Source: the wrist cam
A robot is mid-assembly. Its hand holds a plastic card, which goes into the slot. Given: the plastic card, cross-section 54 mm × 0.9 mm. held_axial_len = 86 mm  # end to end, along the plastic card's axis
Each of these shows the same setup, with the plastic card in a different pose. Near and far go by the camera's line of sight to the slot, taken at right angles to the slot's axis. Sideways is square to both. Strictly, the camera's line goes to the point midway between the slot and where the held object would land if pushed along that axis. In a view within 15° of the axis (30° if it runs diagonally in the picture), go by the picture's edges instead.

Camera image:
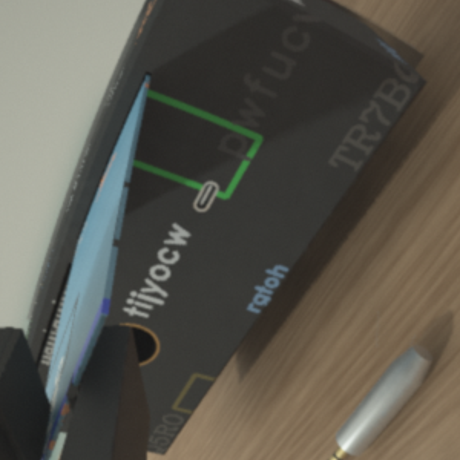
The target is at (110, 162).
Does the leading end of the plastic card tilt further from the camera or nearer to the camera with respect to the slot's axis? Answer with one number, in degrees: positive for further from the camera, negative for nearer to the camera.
0
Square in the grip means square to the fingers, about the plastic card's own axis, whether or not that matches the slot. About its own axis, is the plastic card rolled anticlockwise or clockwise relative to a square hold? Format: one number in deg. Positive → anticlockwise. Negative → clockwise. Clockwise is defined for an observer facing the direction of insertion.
-29
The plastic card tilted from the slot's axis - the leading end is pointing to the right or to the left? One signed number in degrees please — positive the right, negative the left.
0
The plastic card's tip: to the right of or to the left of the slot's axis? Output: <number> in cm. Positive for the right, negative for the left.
0.01
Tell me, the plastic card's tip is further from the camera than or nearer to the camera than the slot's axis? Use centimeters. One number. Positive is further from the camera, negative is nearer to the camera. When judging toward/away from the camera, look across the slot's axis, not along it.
0.02
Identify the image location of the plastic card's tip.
(110, 164)
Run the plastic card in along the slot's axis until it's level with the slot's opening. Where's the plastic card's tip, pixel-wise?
(110, 163)

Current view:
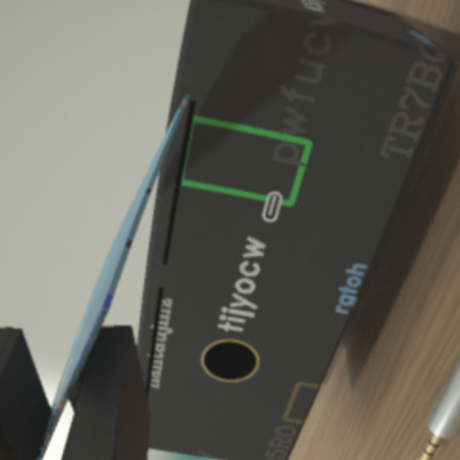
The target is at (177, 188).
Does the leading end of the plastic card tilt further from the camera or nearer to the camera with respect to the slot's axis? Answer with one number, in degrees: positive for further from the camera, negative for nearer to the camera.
0
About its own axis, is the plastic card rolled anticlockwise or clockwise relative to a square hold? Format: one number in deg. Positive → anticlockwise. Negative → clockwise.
-30
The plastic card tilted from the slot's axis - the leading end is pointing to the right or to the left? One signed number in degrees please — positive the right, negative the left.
0
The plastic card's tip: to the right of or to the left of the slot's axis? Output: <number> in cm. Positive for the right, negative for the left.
-0.96
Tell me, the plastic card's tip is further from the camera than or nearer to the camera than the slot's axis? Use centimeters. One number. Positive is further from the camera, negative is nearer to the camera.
-0.49
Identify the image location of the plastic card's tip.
(144, 180)
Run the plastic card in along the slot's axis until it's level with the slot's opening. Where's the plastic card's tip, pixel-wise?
(151, 163)

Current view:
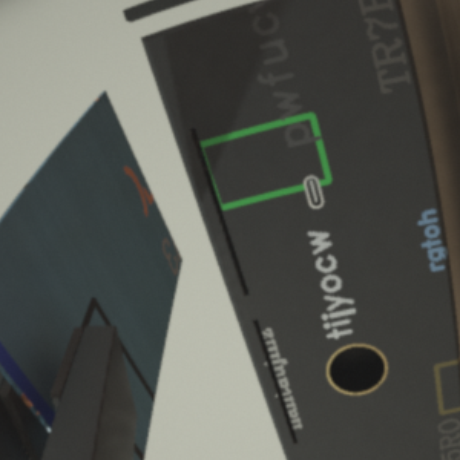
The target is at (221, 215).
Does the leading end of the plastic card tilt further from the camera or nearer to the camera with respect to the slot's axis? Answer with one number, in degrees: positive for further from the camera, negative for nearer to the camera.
-7
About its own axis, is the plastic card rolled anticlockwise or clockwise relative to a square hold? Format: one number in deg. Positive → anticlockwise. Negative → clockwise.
17
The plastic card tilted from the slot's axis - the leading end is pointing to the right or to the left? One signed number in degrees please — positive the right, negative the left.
-7
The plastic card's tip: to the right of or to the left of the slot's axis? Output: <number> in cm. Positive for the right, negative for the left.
-2.37
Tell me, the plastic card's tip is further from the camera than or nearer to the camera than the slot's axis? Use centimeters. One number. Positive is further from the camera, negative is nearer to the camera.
-0.31
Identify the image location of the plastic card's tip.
(144, 180)
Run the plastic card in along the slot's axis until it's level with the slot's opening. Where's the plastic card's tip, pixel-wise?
(156, 167)

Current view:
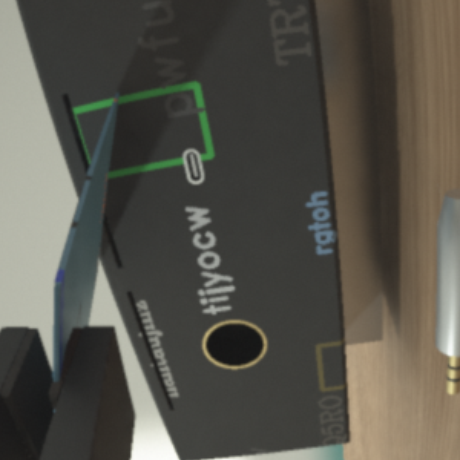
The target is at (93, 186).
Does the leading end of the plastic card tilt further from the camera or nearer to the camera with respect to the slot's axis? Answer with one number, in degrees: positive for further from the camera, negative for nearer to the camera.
3
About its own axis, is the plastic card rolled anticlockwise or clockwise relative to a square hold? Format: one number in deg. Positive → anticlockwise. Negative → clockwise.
-14
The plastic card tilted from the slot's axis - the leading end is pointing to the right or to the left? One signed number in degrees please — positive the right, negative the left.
-4
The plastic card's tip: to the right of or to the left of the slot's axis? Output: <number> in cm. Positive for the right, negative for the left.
0.31
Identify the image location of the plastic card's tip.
(105, 187)
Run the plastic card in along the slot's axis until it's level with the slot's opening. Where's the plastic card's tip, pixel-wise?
(105, 185)

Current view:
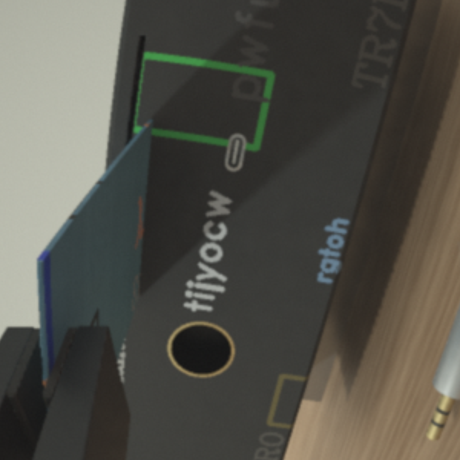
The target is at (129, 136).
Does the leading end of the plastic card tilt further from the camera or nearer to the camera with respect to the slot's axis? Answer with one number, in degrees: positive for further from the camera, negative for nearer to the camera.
1
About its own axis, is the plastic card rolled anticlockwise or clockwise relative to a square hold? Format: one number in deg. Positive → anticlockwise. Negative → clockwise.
-10
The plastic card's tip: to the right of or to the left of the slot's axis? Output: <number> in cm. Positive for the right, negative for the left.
1.44
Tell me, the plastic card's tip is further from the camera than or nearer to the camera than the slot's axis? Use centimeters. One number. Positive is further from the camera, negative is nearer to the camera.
1.70
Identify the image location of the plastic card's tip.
(142, 214)
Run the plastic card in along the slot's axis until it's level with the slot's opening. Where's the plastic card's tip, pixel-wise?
(143, 214)

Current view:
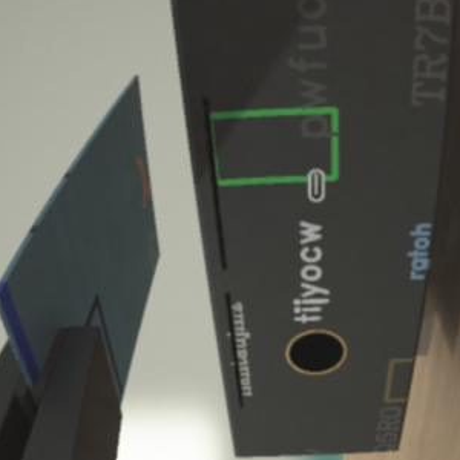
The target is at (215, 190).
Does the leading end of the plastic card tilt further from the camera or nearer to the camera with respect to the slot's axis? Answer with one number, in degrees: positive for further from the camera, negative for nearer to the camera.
-2
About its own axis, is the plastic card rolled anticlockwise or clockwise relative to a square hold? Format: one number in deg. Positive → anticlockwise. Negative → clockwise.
0
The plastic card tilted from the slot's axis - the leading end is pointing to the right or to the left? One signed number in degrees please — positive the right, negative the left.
0
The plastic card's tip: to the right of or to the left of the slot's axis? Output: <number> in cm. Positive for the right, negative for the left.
-1.92
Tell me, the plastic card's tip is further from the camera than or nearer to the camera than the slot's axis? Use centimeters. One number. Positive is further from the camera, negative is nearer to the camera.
-0.36
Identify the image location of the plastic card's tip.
(147, 171)
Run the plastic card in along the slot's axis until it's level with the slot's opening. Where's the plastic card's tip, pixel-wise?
(152, 161)

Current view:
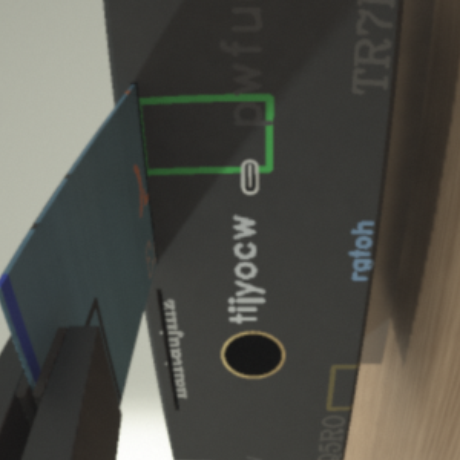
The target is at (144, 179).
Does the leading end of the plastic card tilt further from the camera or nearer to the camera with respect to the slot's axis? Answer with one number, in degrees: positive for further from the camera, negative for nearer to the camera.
0
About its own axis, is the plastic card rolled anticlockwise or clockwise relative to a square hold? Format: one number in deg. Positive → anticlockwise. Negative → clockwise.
0
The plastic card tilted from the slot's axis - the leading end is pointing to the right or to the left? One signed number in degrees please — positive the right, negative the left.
0
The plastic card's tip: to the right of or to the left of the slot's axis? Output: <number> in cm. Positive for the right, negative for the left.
0.00
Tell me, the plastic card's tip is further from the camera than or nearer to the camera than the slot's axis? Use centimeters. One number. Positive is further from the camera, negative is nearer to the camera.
0.00
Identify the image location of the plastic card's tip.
(144, 180)
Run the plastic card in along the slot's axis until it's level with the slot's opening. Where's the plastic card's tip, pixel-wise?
(144, 179)
